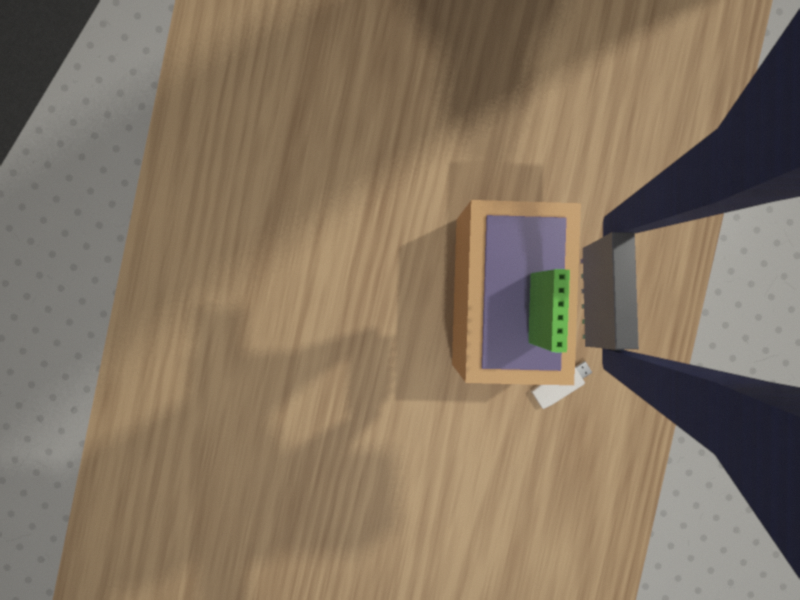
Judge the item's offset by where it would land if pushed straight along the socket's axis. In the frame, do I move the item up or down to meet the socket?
down
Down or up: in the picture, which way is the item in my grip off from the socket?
up
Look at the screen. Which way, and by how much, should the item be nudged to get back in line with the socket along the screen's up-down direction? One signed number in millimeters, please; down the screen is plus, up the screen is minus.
+5 mm
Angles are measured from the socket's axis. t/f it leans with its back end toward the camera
true
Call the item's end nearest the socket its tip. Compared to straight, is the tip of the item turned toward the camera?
No
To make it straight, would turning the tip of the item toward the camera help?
Yes
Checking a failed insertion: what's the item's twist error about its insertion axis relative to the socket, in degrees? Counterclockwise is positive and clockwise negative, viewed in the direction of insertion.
2°
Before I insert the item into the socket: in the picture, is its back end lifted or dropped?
Lifted
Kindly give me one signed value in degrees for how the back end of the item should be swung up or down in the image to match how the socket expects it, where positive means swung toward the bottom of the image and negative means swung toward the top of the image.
+4°
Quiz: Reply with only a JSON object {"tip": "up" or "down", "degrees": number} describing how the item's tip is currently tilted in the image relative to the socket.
{"tip": "down", "degrees": 4}
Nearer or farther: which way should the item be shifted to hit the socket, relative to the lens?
Nearer
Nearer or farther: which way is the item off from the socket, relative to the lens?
Farther
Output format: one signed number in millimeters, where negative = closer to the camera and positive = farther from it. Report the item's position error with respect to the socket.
1
